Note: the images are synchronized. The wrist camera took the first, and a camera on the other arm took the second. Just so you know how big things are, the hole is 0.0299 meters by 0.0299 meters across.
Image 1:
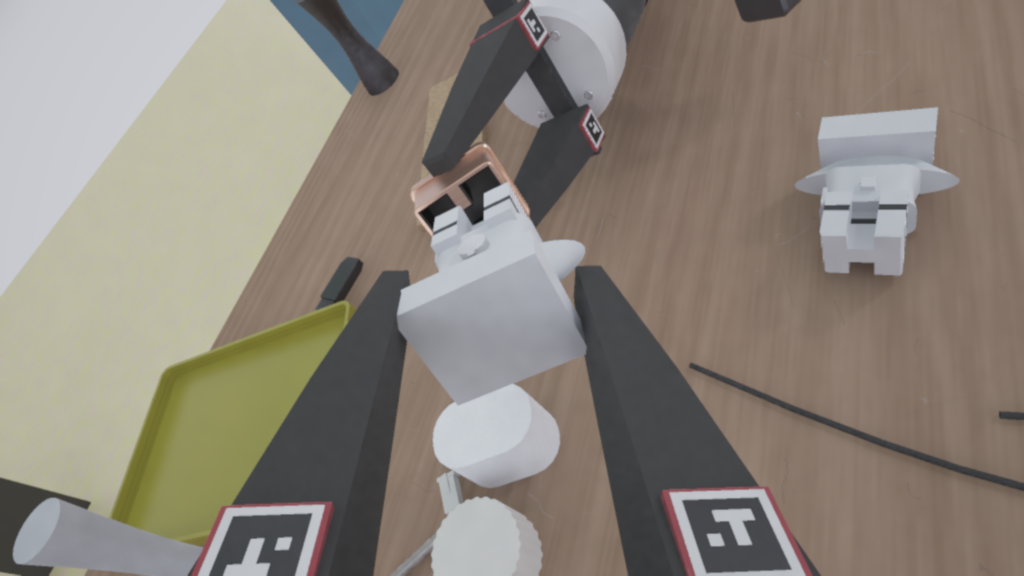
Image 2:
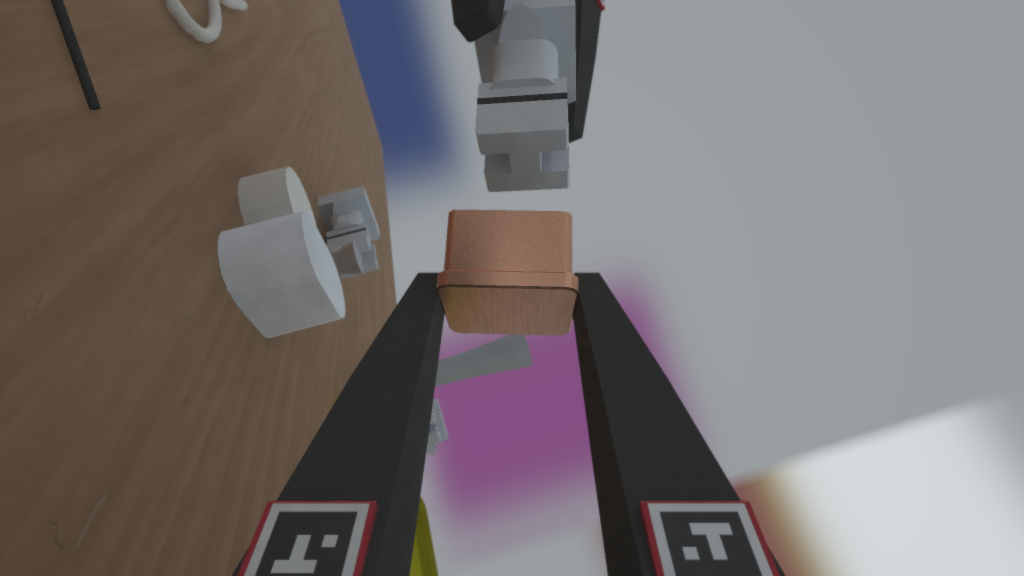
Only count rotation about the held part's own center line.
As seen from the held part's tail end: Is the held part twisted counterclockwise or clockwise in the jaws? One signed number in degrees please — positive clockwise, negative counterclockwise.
-26
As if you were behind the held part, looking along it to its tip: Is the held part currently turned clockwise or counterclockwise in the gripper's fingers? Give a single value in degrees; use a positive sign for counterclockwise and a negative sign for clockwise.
26
